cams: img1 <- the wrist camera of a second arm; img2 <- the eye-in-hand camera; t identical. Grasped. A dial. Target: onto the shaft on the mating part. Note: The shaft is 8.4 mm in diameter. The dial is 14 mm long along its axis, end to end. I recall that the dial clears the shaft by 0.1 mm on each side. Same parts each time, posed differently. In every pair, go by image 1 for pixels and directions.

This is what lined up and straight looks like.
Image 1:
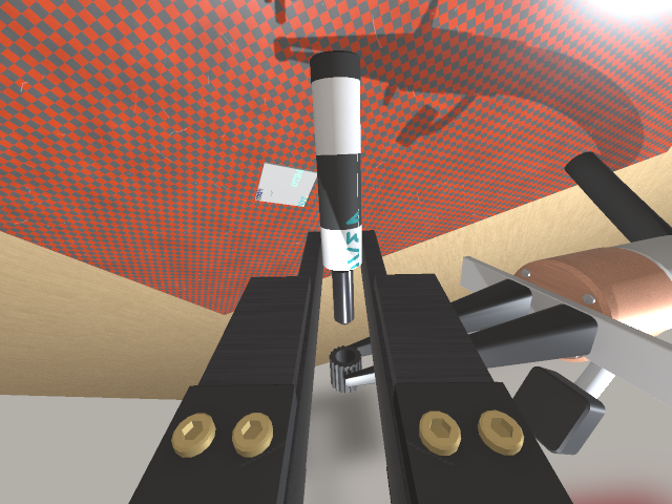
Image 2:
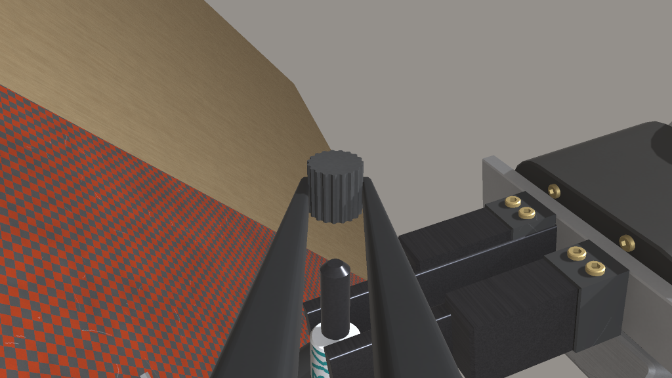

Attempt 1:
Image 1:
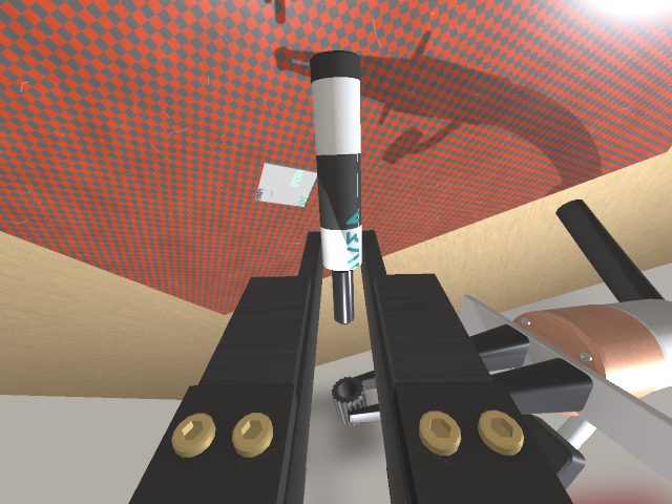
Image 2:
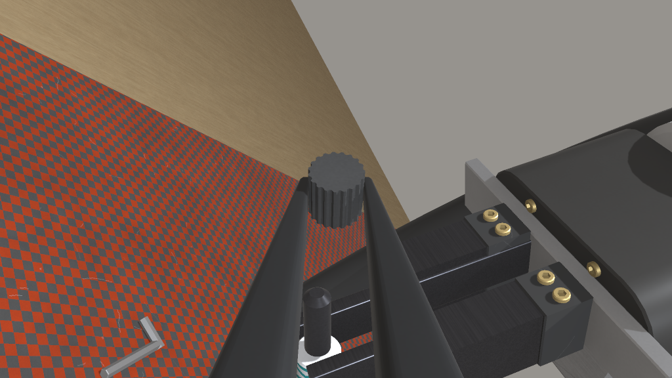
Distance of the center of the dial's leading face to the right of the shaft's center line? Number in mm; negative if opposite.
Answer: 0.4
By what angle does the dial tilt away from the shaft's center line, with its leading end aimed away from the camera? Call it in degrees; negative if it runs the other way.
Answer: -3
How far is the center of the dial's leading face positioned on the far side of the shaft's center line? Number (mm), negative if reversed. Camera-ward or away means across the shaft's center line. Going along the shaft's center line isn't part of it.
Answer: -5.3
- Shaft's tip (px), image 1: (344, 321)

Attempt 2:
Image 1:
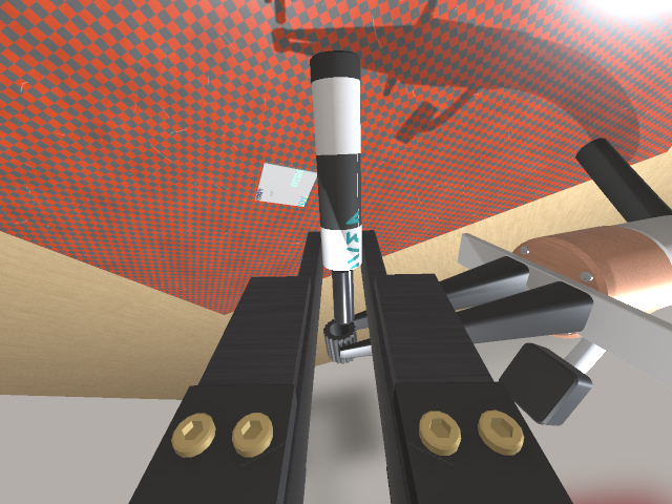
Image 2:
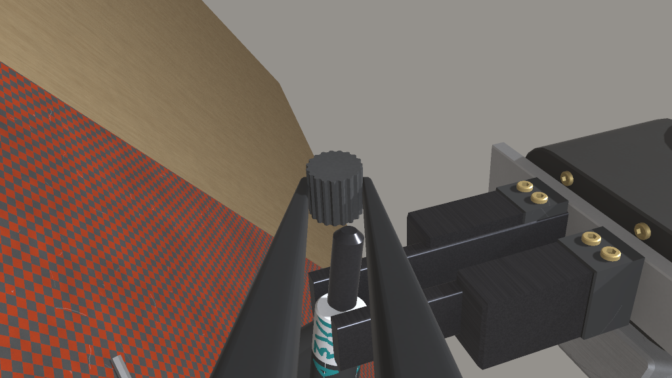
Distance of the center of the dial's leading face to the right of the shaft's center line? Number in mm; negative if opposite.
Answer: -2.1
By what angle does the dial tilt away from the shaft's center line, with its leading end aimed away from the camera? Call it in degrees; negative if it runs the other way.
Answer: -8
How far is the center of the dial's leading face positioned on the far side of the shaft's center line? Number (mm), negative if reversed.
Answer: 3.4
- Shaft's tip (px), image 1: (344, 321)
